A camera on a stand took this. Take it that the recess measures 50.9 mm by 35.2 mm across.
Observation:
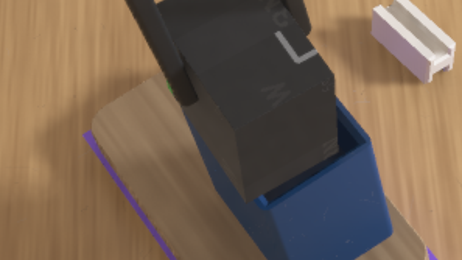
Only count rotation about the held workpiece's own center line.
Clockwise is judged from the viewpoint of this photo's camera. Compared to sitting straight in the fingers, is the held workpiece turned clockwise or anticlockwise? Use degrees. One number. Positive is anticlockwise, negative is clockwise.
-0.3
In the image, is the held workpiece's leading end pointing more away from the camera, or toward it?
Away
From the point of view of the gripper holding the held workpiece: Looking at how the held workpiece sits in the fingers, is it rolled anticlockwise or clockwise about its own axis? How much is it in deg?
0.3° clockwise
